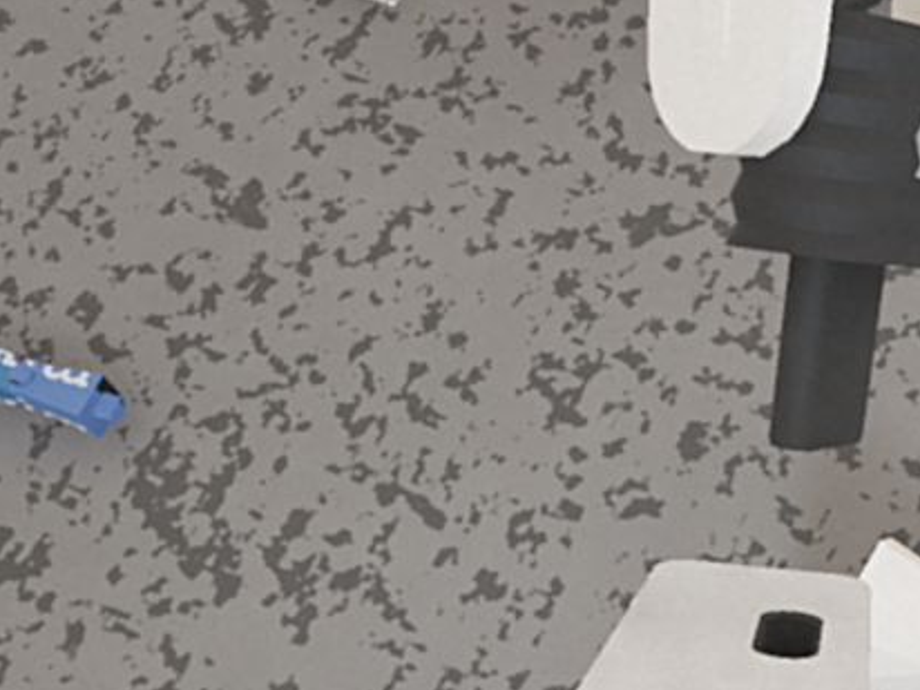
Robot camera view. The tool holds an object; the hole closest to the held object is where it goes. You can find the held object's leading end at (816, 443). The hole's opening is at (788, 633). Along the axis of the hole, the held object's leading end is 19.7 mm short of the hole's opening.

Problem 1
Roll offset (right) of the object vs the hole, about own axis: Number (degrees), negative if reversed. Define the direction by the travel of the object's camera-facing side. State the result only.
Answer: -23
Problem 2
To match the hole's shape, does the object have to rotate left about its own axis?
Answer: No
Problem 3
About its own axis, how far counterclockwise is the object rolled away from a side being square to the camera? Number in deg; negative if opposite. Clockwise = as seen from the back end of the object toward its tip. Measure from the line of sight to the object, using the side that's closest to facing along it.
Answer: -24
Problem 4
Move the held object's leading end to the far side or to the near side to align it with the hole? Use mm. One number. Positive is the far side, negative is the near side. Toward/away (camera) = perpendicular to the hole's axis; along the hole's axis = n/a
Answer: -4.9
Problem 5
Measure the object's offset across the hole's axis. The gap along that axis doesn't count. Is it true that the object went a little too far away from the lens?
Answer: Yes
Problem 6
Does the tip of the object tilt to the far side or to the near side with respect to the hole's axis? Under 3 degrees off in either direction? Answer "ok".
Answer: ok
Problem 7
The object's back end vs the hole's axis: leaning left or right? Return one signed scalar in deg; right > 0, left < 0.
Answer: 2
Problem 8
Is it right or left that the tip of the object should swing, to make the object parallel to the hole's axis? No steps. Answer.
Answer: Right
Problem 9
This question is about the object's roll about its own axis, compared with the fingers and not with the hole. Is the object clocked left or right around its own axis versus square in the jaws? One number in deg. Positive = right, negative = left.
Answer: 18
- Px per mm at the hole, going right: 9.4
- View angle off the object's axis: 82 degrees
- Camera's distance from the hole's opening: 15.7 cm
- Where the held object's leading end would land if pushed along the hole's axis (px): (799, 622)
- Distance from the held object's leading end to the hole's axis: 5.0 mm
